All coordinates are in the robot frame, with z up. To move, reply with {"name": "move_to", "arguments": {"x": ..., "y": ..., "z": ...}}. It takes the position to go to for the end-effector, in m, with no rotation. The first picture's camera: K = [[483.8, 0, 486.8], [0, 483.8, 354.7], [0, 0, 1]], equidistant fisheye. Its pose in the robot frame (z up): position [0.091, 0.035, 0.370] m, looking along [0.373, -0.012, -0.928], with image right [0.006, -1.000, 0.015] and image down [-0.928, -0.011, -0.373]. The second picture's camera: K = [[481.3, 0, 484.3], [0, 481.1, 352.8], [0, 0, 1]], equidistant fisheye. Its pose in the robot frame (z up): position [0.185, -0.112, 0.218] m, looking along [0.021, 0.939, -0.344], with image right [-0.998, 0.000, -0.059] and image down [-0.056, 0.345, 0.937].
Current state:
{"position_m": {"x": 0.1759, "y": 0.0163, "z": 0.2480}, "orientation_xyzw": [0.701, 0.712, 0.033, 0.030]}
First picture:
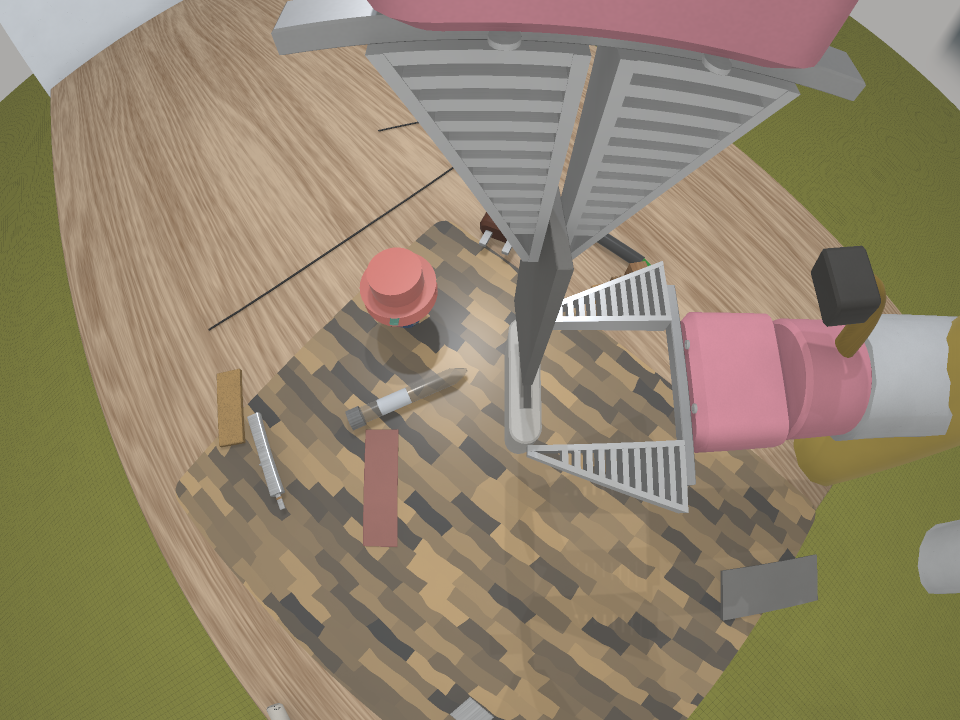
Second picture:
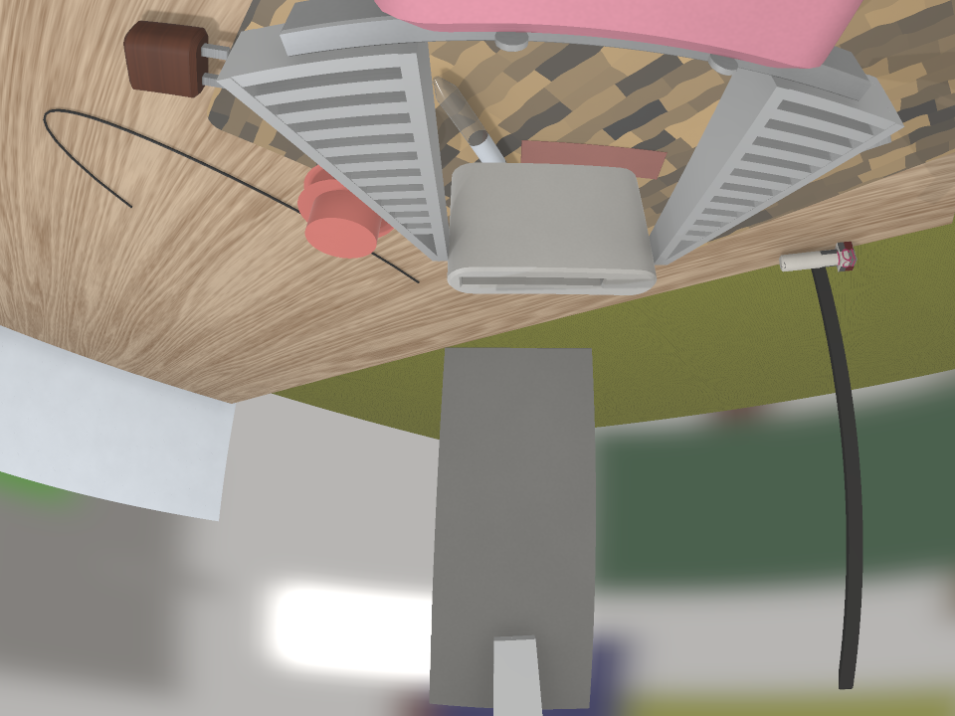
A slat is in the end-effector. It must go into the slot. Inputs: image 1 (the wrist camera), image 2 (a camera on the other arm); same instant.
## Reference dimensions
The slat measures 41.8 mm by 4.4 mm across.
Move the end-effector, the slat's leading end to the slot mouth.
{"name": "move_to", "arguments": {"x": 0.1722, "y": 0.0134, "z": 0.2273}}
